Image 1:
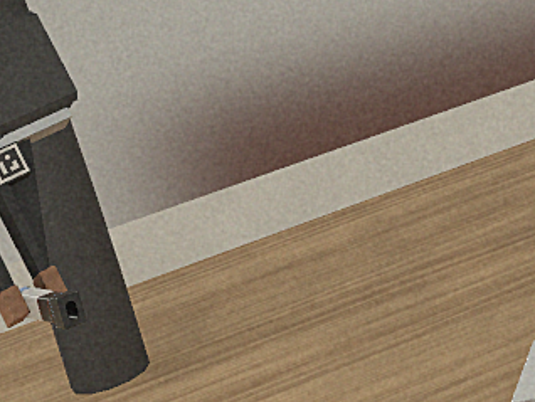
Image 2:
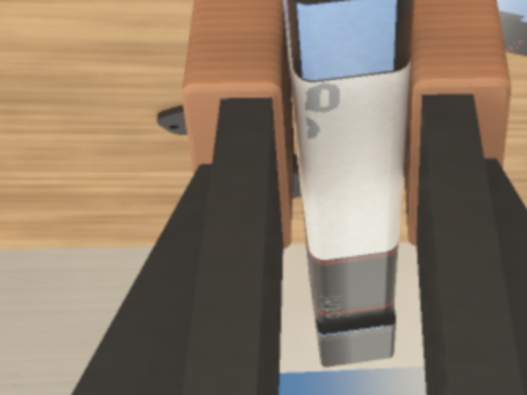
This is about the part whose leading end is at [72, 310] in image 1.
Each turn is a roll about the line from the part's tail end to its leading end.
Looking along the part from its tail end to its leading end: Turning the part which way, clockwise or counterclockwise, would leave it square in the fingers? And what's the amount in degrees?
7° clockwise
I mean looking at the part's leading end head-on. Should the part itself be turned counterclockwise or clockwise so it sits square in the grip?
Counterclockwise
